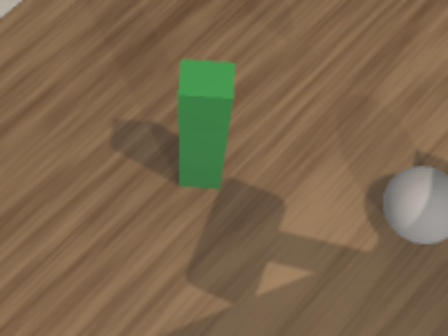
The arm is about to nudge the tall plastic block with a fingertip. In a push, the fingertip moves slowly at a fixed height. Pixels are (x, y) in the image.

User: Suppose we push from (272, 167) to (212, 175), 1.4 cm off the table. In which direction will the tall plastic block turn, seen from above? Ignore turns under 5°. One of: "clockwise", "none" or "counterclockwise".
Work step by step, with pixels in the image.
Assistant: In the image, it goes mostly left.
The center of mass is at (203, 133). Projected to the push's height, it's at (201, 164).
The push's line passes below the center of mass.
Pushing left, below the center of mass, turns it clockwise.
Answer: clockwise
